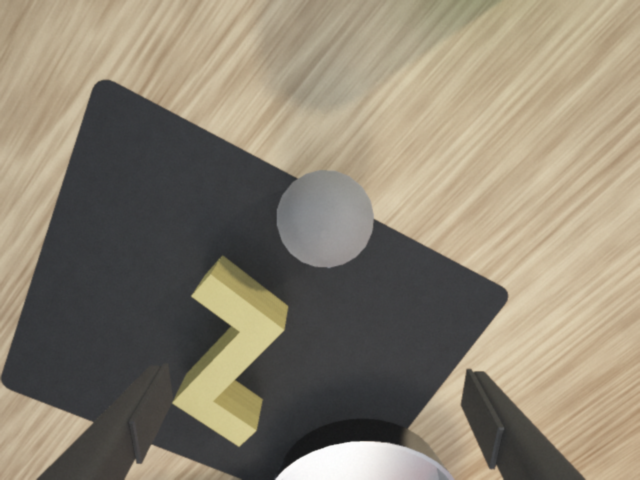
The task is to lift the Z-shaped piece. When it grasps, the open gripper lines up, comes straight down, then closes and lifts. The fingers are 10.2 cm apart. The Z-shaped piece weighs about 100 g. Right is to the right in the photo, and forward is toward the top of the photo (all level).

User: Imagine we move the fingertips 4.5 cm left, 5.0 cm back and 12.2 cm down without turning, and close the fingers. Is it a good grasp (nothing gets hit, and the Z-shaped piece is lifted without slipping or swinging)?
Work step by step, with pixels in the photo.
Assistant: Open fingertips: (177, 321) and (327, 324)
Their height above the table: 1.9 cm
Way in: clear.
The fingers overlap it by 1.2 cm from their tips.
Width at the pads: 3.7 cm
Once gripped, the pads press on it about 20° from head-on.
Weight: about 100 g
Center of mass: (231, 353), 3.6 cm horizontally from the middle of where it's gripped
The pads can hold that.
Answer: Yes

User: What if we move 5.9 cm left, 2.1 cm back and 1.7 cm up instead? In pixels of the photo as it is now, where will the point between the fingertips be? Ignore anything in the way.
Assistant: (136, 470)

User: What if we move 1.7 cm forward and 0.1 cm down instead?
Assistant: (317, 341)

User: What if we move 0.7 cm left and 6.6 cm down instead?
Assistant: (304, 295)

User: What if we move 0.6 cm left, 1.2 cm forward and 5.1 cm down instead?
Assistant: (304, 288)
